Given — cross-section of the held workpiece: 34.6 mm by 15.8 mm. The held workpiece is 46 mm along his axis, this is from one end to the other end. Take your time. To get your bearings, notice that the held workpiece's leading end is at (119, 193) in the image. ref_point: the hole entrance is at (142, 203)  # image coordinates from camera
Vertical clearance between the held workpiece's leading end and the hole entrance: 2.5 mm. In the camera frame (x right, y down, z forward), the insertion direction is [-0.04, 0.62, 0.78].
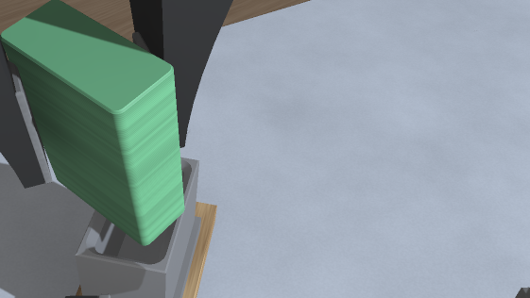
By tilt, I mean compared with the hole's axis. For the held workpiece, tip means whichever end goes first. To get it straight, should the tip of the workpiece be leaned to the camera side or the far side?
Lean it 8° to the camera side.
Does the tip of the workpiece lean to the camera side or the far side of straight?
It leans to the far side, by 8°.
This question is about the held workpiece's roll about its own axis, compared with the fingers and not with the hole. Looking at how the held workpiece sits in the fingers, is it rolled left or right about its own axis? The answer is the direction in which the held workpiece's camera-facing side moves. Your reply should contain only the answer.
Right
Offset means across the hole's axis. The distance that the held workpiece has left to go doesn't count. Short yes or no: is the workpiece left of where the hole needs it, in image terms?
Yes
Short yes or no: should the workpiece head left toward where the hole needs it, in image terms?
No
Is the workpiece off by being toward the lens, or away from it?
Away from the lens, 1.4 mm.
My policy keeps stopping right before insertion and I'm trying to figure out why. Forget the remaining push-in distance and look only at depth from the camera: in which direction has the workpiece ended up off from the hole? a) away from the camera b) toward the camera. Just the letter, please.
a
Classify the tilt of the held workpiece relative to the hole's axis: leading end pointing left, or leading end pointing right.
Right
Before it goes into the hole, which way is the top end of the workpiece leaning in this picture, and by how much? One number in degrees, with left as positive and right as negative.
6°
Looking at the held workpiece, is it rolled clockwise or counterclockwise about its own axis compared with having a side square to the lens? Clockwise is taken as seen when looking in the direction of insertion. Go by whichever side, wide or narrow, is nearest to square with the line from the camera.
Counterclockwise
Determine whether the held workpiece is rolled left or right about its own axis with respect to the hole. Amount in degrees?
Right, 60°
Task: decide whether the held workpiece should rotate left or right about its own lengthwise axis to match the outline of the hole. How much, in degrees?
Left, 60°
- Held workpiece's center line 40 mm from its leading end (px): (88, 73)
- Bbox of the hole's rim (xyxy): [91, 155, 186, 259]
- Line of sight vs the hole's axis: 44°
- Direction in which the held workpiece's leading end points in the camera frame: [0.05, 0.51, 0.86]
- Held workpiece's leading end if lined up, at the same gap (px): (142, 196)
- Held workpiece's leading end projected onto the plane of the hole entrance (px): (119, 200)
